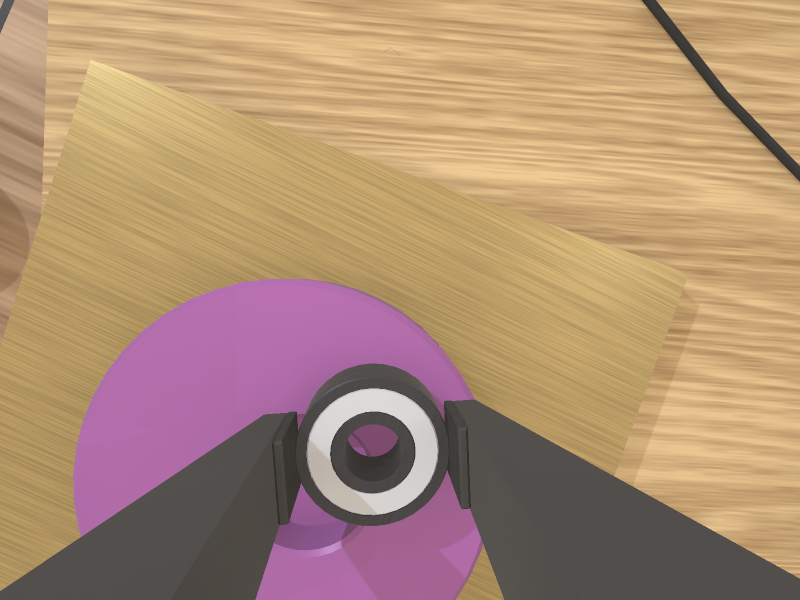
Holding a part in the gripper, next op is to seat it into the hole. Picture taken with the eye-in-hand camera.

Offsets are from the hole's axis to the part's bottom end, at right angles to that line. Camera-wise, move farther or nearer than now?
Farther
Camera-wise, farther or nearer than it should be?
Nearer
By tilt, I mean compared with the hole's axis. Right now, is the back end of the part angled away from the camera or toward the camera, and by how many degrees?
Away from the camera, 2 degrees
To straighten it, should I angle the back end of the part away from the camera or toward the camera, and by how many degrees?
Toward the camera, 2 degrees
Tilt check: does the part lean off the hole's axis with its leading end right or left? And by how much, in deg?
Left, 3°
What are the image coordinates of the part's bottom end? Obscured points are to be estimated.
[372, 431]
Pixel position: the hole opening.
[304, 486]
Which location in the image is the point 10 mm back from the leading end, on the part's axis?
[373, 449]
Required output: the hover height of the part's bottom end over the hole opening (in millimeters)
1.1 mm
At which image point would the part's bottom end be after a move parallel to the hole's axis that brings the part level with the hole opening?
[373, 429]
